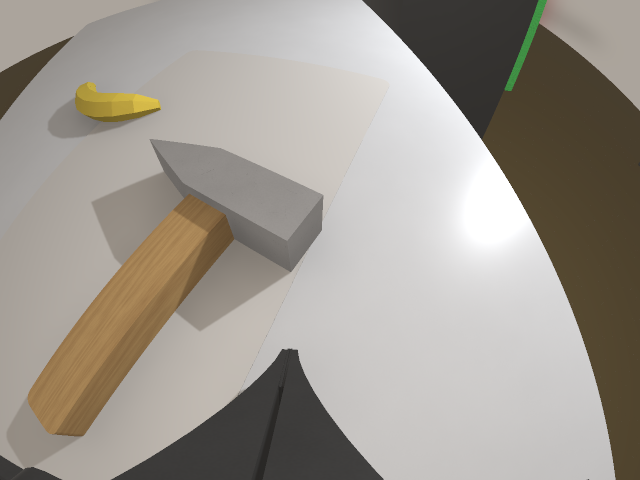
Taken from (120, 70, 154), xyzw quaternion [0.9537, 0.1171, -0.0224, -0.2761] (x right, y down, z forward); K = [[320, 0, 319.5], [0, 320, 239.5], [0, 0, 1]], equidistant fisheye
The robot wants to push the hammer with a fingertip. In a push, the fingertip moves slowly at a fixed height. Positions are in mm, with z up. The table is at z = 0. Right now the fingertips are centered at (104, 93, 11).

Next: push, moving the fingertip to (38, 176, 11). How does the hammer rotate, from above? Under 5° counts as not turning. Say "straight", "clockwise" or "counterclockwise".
straight
